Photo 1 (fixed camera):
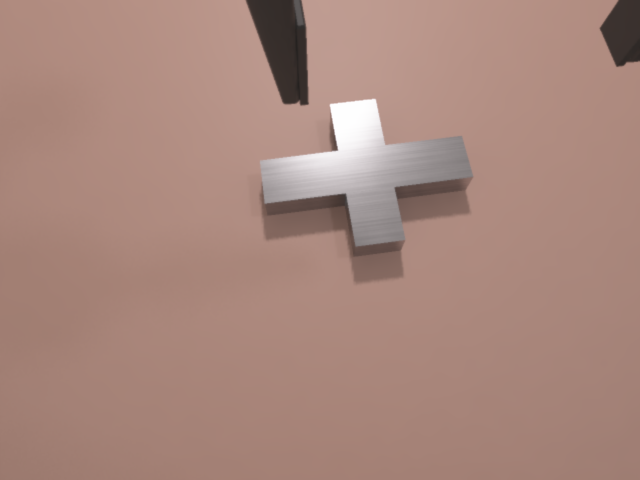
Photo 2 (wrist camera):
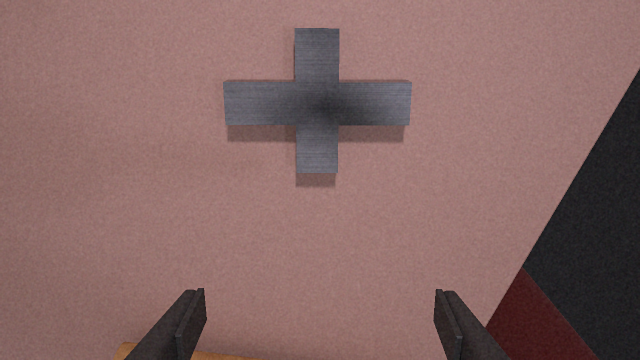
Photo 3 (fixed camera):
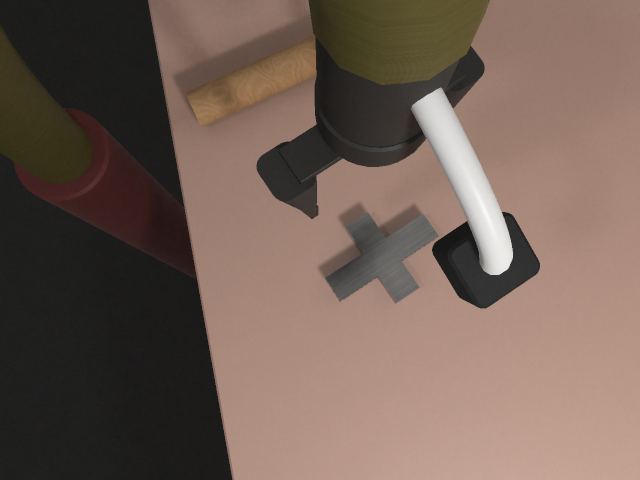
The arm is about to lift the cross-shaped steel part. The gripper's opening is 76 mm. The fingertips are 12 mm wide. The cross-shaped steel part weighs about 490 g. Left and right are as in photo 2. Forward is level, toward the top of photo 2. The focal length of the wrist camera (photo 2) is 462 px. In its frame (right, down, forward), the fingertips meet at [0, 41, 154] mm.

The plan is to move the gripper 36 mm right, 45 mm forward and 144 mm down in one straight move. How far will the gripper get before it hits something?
About 144 mm

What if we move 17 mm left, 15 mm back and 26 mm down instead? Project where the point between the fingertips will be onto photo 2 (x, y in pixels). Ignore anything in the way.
[277, 300]

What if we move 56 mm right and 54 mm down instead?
[447, 237]

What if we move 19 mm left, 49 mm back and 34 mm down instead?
[277, 358]

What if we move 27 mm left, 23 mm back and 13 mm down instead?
[248, 337]

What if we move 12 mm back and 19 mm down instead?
[320, 304]

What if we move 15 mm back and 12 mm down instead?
[320, 320]

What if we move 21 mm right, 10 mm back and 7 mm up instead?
[385, 342]

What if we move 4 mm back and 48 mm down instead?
[321, 250]
